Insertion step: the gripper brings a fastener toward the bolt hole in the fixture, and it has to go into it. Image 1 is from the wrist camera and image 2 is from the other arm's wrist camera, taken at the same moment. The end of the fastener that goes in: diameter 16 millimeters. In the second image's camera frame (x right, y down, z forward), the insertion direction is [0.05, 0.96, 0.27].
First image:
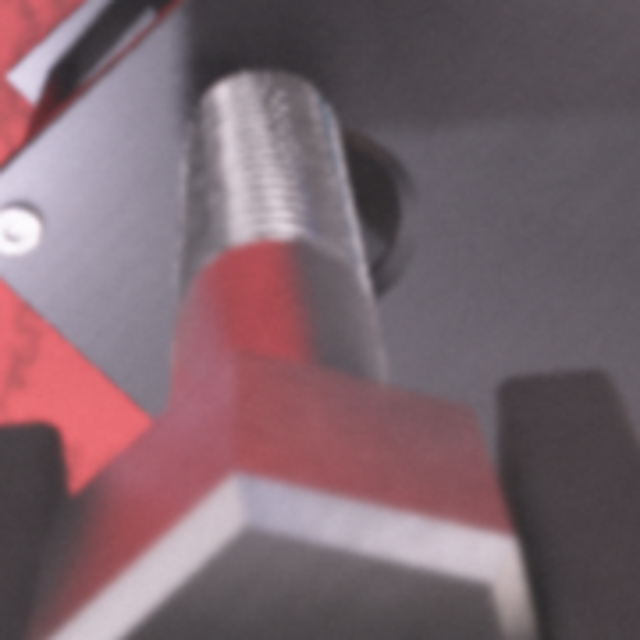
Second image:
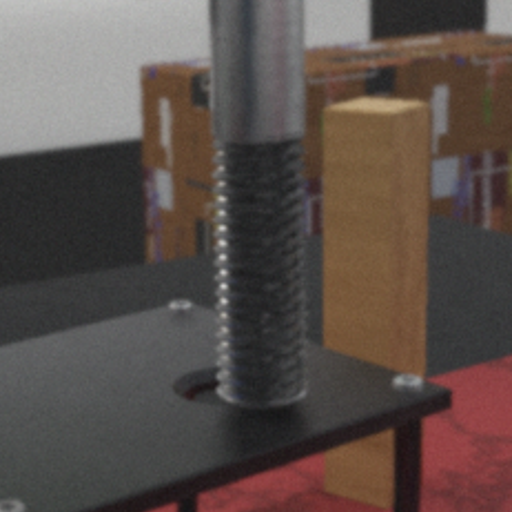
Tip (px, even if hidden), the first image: (262, 139)
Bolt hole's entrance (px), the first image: (323, 223)
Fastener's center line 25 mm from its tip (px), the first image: (268, 229)
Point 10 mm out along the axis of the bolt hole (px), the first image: (328, 259)
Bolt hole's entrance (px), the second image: (229, 385)
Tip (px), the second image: (262, 394)
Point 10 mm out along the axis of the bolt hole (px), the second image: (228, 333)
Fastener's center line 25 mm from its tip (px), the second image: (260, 256)
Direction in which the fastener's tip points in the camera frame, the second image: [0.05, 0.96, 0.27]
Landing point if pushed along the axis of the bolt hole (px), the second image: (262, 404)
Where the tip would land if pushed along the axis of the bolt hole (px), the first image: (261, 133)
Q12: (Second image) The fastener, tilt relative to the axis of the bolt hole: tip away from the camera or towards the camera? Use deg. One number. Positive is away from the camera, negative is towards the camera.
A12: 0
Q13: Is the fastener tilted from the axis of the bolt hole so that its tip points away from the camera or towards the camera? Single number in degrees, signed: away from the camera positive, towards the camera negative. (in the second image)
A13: 0
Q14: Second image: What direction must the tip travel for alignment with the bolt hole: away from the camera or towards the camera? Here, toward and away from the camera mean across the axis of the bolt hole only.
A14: Away
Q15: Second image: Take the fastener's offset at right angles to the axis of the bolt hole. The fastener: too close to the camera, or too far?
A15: Too close
